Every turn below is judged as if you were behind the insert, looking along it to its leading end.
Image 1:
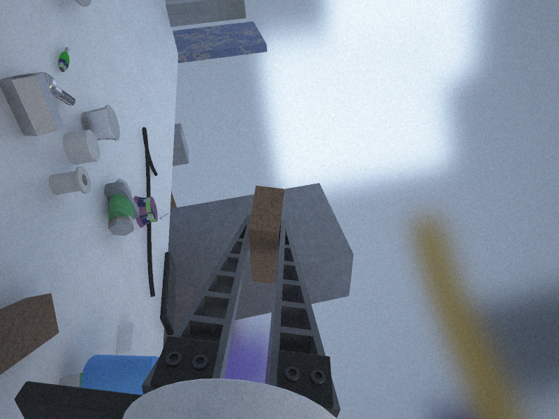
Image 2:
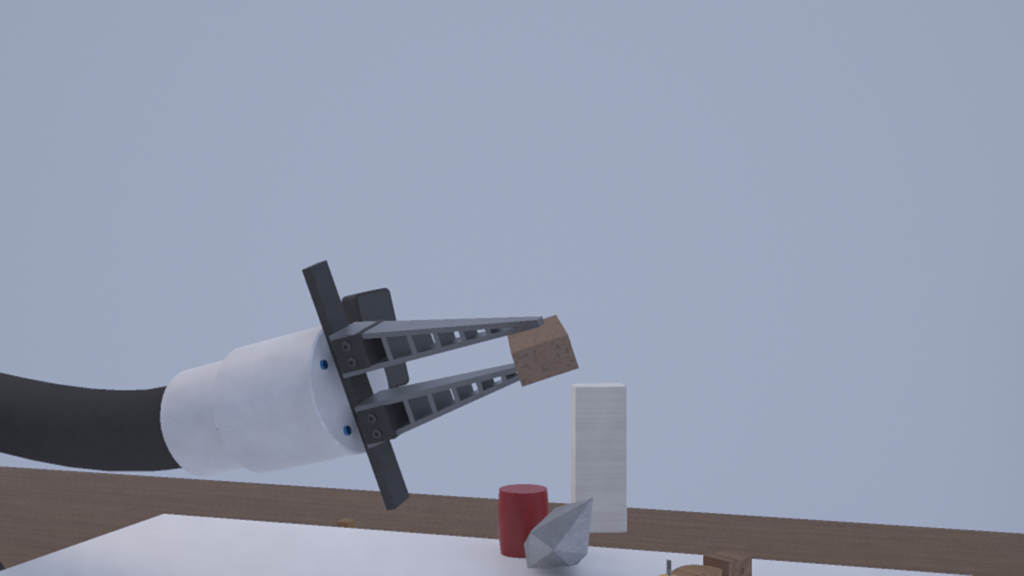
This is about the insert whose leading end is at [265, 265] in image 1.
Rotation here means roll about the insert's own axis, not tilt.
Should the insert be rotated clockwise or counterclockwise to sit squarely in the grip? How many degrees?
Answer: 0°
